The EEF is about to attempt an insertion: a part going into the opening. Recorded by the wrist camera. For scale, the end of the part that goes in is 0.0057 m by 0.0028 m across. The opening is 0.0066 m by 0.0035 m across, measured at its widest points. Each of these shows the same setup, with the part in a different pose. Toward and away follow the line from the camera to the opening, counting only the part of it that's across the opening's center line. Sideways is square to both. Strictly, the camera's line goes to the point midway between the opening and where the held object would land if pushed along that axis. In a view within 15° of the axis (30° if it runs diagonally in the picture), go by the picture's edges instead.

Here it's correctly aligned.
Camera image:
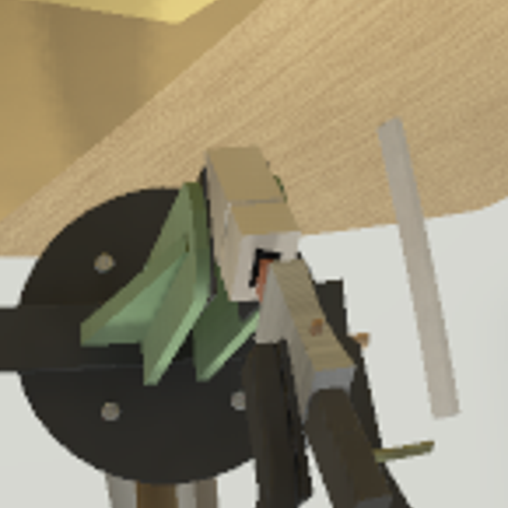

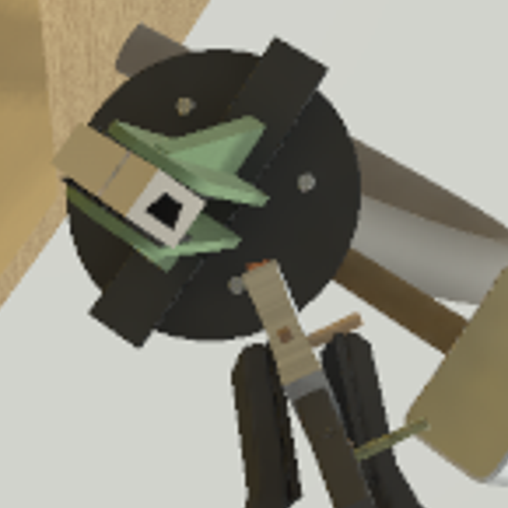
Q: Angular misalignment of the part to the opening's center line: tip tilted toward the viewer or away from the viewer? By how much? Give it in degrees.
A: 12 deg away
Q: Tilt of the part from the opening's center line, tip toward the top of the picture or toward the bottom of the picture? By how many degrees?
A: 22 deg up
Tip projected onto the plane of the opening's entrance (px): [188, 225]
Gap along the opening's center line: 17.4 mm

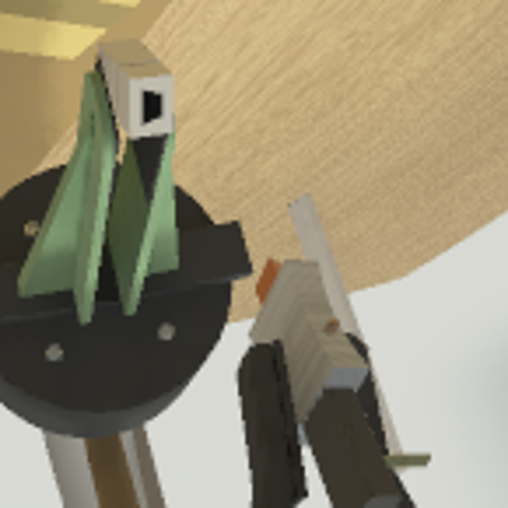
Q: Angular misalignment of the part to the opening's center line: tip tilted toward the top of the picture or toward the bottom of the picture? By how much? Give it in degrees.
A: 8 deg up
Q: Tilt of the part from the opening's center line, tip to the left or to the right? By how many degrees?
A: 8 deg right
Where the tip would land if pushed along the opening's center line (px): [151, 127]
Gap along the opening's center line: 54.6 mm

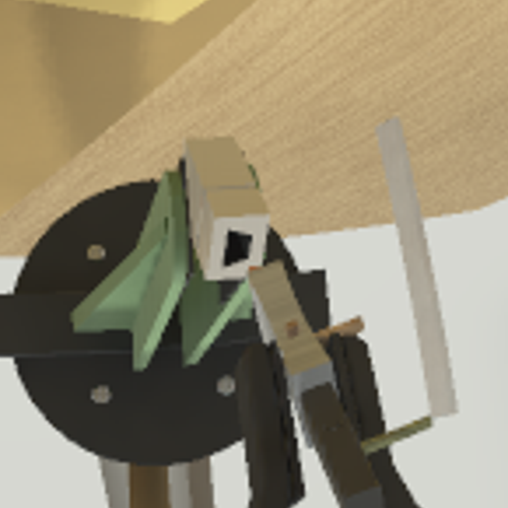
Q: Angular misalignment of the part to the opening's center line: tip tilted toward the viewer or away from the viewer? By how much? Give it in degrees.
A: 2 deg away
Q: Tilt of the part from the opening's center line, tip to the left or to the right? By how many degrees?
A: 2 deg left
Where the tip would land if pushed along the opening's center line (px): [240, 228]
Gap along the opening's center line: 11.6 mm

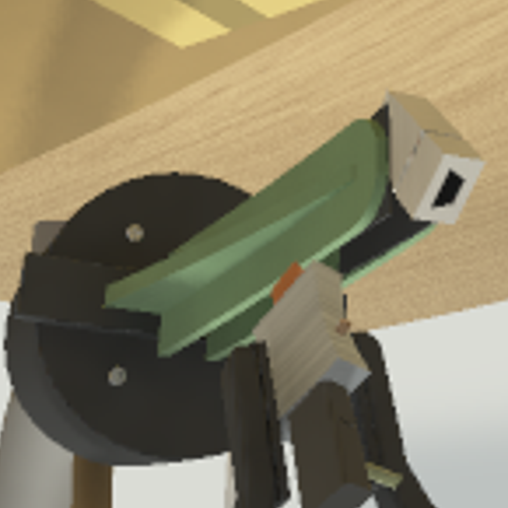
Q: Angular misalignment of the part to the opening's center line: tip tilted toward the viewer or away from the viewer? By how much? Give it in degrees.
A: 8 deg away
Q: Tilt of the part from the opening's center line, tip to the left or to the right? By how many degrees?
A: 6 deg right
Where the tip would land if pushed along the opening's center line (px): [266, 227]
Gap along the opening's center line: 12.5 mm

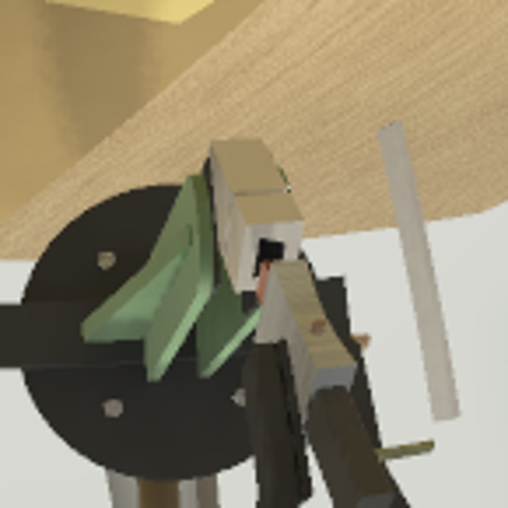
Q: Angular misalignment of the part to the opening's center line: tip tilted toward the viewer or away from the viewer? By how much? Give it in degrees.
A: 1 deg away
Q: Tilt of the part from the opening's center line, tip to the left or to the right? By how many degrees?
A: 0 deg
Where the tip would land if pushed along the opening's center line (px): [264, 263]
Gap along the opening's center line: 2.1 mm

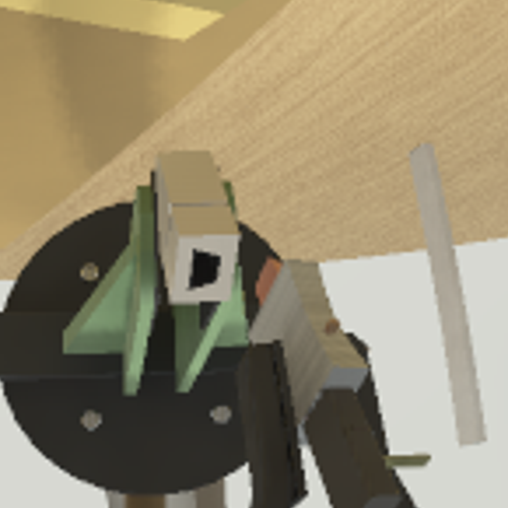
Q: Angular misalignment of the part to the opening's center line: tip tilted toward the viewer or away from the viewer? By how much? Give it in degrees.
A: 2 deg toward
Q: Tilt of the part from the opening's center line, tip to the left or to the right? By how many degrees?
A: 2 deg left
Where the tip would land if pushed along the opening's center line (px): [267, 262]
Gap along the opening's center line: 2.1 mm
